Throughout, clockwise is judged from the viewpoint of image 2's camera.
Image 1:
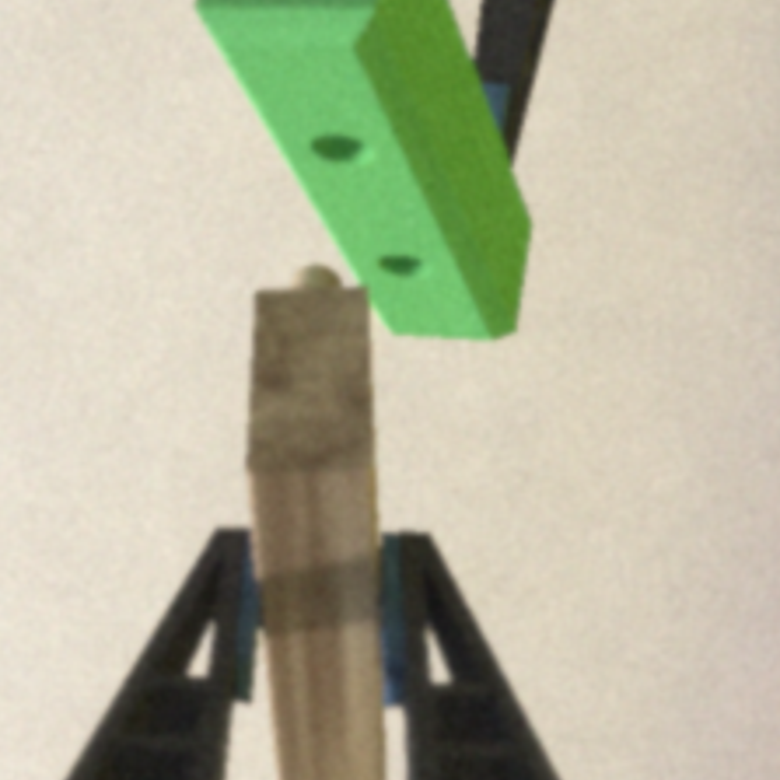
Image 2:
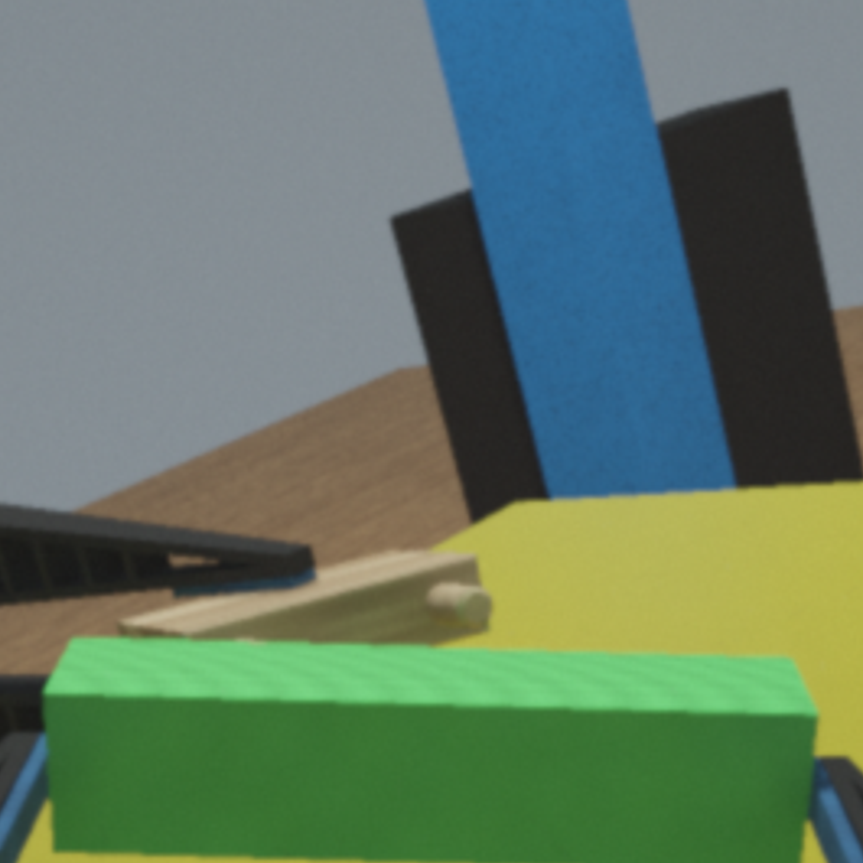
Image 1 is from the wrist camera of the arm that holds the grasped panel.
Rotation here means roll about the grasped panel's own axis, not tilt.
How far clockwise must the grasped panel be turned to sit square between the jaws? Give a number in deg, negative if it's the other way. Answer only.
-4
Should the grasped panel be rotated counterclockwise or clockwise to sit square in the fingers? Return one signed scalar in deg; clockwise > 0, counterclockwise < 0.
-4
